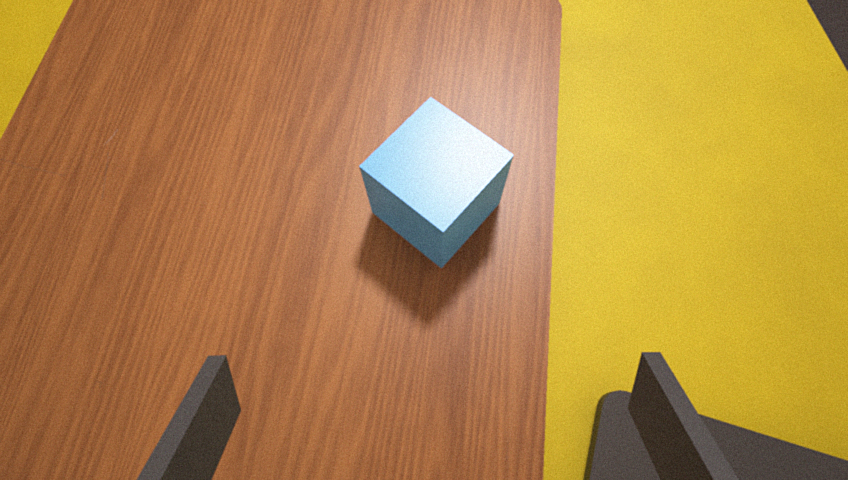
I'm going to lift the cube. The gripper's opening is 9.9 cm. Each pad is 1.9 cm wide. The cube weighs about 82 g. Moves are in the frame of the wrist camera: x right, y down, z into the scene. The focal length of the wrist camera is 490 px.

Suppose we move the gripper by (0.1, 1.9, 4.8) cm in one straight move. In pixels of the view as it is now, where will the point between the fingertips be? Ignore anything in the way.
(433, 395)

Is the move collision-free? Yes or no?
Yes

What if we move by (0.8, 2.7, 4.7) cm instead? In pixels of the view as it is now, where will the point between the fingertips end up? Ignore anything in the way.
(455, 419)

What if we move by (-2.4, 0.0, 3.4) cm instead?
(356, 350)

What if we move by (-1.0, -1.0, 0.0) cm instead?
(393, 341)

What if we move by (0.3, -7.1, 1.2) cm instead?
(443, 106)
